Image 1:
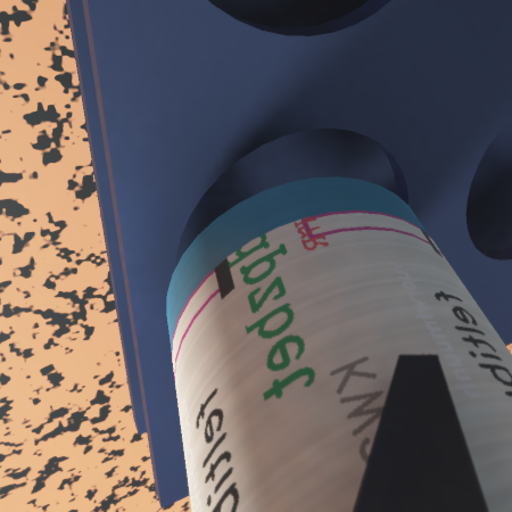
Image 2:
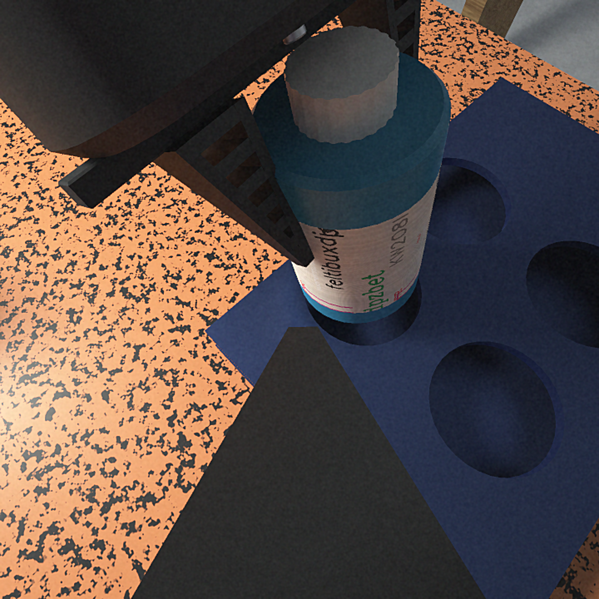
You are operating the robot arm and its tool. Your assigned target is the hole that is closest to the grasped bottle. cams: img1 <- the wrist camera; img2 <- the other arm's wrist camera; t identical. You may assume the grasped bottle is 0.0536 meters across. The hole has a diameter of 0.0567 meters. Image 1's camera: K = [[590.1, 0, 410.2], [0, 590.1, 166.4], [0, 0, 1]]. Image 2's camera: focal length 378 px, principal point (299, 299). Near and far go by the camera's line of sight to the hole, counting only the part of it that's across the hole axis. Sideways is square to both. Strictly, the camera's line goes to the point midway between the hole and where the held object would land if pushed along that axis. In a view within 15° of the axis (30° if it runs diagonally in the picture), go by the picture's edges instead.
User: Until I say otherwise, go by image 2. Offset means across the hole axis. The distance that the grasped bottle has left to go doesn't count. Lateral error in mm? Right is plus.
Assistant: -5.1 mm
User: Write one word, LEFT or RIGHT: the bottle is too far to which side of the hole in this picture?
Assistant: LEFT
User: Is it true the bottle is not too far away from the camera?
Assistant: No
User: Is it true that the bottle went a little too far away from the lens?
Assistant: Yes
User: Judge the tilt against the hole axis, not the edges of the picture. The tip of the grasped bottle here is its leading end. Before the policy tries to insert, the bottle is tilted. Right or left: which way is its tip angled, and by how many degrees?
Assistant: Right, 11 degrees
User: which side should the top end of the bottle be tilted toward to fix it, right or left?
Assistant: right
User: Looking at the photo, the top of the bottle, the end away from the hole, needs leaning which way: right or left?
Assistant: right
